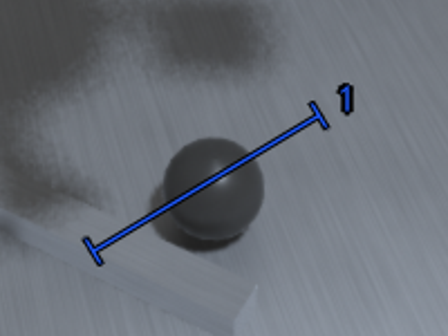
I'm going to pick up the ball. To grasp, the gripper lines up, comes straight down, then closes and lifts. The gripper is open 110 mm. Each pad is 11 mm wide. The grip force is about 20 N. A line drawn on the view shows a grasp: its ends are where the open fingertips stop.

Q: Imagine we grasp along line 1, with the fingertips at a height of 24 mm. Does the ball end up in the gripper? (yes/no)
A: yes
